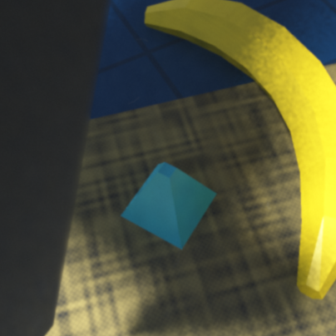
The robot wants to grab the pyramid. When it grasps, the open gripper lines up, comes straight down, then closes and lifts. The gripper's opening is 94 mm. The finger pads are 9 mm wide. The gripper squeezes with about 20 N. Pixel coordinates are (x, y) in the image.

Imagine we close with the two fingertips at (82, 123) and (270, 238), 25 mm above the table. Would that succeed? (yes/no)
yes
